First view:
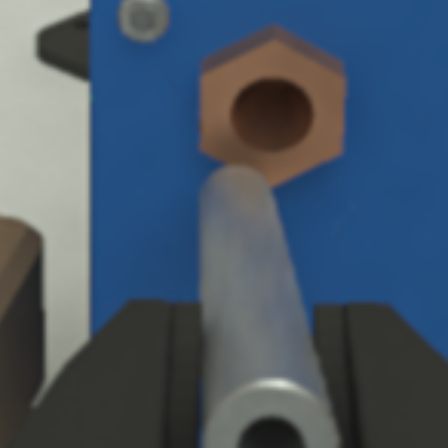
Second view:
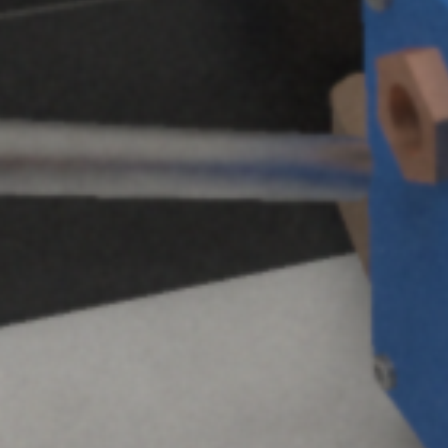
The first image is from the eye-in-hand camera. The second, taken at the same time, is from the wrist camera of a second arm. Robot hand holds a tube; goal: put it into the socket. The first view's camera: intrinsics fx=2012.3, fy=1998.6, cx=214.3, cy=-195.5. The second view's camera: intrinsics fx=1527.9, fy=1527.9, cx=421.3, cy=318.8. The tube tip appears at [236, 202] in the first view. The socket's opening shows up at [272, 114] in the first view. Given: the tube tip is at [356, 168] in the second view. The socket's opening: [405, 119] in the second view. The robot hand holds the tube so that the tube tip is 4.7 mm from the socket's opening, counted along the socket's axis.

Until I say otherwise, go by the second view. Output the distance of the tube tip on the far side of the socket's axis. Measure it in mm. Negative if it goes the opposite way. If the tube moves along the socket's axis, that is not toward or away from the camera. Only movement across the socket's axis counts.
7
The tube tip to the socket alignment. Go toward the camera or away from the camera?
toward
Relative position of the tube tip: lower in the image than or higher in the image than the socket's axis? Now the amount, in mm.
lower, 4 mm
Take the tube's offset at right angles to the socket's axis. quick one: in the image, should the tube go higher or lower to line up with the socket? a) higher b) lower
a
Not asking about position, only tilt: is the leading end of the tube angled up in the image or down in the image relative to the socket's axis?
down
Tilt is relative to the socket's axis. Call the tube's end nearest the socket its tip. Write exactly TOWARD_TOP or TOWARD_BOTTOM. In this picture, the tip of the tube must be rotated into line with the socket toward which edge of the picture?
TOWARD_TOP
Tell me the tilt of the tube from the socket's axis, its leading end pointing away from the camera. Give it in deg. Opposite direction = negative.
13
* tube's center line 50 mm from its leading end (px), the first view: [250, 301]
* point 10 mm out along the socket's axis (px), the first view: [274, 161]
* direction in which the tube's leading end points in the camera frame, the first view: [-0.01, 0.05, 1.00]
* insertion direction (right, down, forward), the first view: [0.00, -0.31, 0.95]
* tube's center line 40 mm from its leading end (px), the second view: [25, 157]
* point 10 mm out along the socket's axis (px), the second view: [325, 143]
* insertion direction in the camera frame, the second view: [0.89, -0.30, 0.34]
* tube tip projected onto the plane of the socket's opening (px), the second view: [391, 158]
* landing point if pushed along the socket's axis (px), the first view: [235, 180]
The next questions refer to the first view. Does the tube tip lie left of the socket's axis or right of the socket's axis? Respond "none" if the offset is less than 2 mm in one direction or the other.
left
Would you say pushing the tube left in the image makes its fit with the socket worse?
Yes
